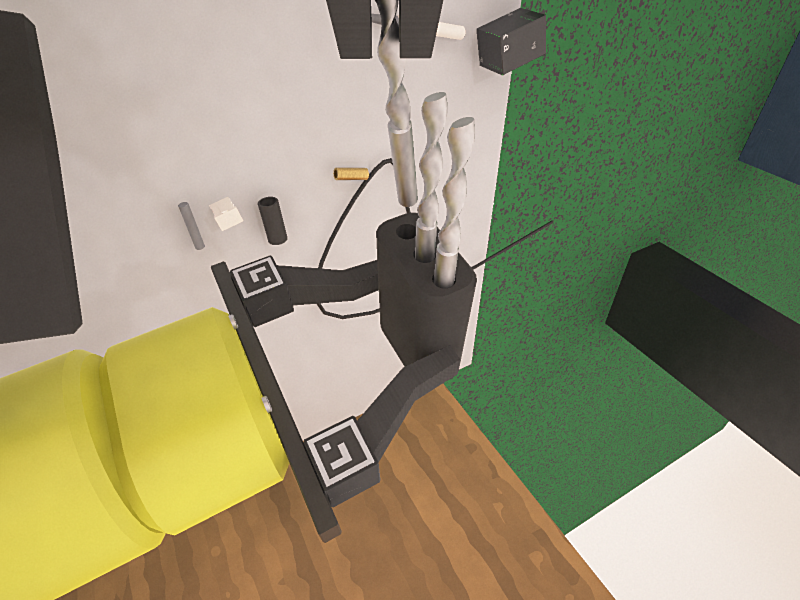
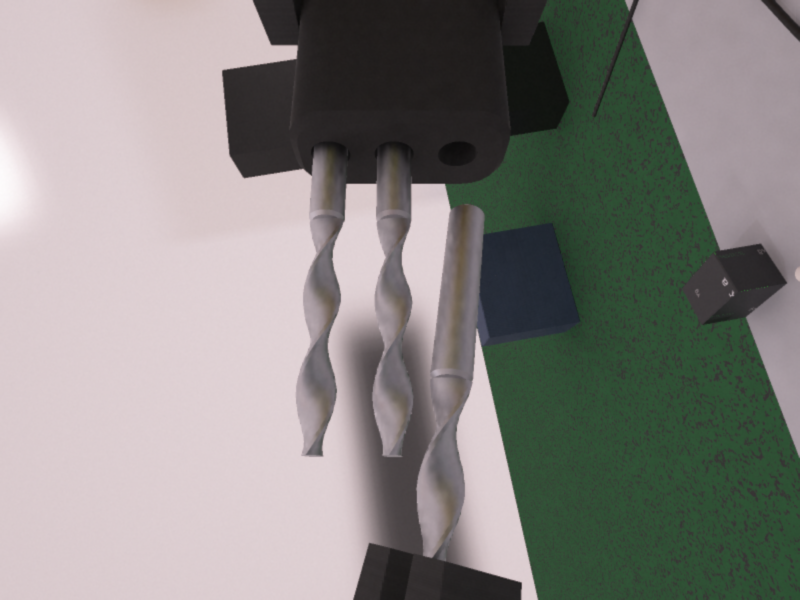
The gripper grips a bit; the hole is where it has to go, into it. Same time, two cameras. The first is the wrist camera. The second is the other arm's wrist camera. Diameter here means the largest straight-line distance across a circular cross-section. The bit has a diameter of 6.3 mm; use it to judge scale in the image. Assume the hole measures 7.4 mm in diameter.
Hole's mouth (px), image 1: [406, 231]
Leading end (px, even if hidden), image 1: [408, 200]
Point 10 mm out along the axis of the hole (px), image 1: [407, 208]
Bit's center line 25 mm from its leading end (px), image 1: [401, 143]
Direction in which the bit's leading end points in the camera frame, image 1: [0.08, 0.43, 0.90]
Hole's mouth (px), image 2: [457, 154]
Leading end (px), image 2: [466, 213]
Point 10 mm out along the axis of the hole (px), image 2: [459, 200]
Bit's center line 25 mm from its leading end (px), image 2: [455, 336]
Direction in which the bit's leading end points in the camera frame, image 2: [0.14, -0.85, 0.51]
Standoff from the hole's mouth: 12.3 mm
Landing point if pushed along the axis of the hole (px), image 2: [463, 157]
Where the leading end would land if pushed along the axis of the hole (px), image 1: [407, 228]

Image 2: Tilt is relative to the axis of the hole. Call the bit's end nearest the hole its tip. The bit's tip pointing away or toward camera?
away

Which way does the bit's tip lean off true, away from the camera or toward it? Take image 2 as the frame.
Away

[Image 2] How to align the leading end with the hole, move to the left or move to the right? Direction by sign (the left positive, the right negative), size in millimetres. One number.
1.1

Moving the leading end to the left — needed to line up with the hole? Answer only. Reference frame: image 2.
Yes

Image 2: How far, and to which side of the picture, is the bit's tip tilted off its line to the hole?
7° to the right

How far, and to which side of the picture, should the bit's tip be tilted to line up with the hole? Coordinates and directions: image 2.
7° to the left

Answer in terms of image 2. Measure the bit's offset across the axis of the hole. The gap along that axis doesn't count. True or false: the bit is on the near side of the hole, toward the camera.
False

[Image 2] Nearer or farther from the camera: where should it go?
nearer

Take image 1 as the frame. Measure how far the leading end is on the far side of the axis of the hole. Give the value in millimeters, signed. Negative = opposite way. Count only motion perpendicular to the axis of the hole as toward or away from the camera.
1.6

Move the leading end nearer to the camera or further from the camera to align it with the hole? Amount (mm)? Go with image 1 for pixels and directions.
Nearer, 1.6 mm
